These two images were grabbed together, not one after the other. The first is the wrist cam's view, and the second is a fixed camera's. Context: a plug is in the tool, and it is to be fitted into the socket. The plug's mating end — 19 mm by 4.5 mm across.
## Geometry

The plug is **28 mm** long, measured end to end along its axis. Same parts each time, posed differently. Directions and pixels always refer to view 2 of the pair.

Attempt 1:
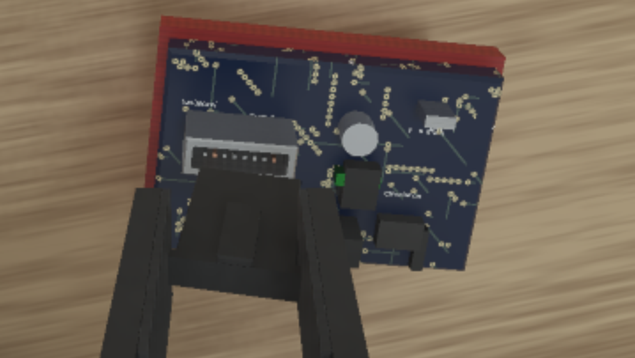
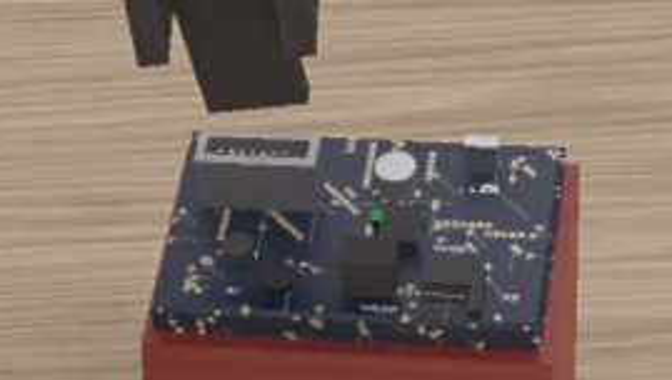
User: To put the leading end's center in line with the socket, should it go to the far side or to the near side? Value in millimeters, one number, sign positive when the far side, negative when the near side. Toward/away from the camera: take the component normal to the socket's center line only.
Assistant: -1.0
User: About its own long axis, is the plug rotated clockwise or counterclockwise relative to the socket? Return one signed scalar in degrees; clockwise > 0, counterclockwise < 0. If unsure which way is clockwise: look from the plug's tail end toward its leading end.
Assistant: -2
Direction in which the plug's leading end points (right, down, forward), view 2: [0.20, 0.60, 0.77]

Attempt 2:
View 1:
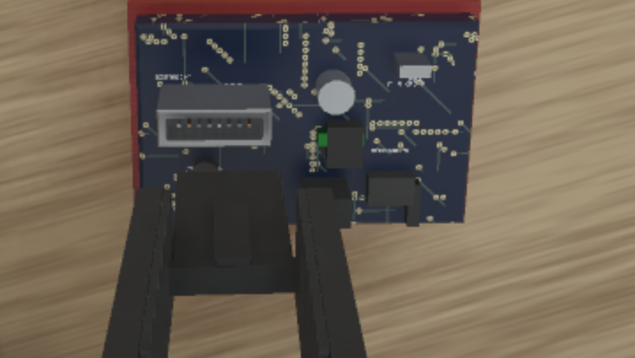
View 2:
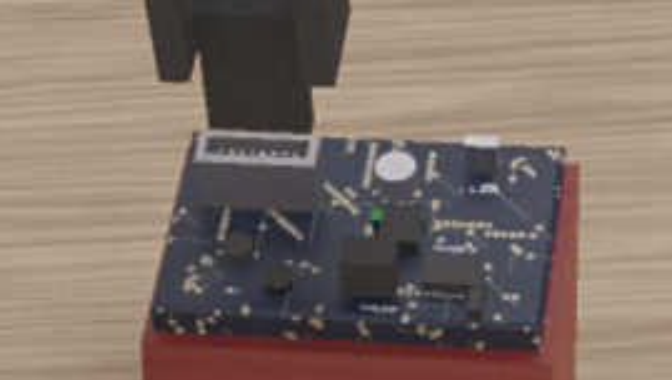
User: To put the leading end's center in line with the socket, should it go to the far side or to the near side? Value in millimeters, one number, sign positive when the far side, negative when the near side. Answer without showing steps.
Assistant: 5.7
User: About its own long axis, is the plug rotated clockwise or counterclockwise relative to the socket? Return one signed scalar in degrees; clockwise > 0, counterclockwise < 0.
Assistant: 0
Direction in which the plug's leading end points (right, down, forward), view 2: [0.04, 0.60, 0.80]

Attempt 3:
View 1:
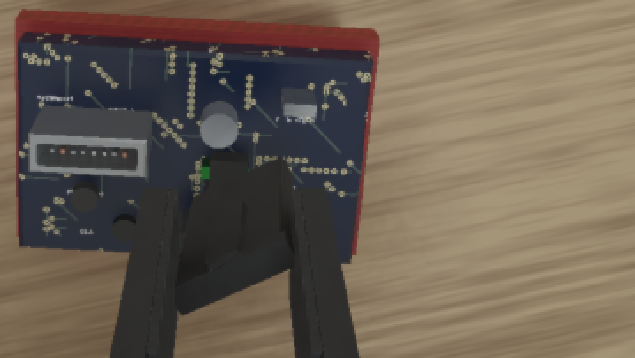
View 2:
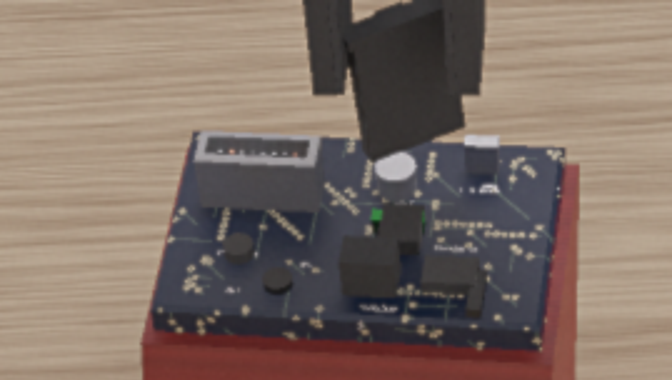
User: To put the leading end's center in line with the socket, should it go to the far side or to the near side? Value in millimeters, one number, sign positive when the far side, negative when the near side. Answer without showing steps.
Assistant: 7.6
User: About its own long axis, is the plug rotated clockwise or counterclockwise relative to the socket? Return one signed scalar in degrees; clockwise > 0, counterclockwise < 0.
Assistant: -32
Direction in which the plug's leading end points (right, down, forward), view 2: [0.11, 0.65, 0.76]
